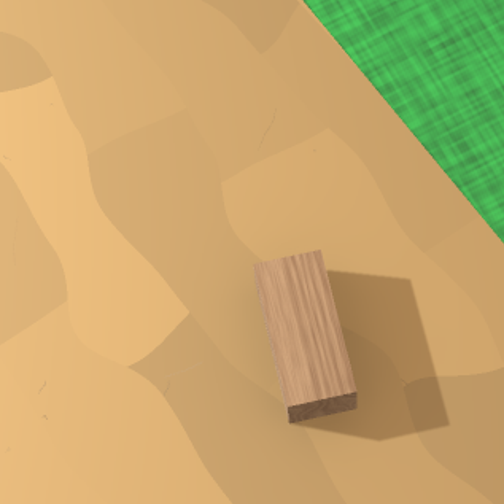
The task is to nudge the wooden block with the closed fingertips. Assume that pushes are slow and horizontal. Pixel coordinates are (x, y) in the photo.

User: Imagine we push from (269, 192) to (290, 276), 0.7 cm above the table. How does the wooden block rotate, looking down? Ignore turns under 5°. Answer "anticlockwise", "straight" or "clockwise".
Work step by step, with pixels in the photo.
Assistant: In the photo, it goes mostly down.
The center of mass is at (305, 336).
The push's line passes through the center of mass.
Pushing down, through the center of mass, slides it with almost no turn.
Answer: straight
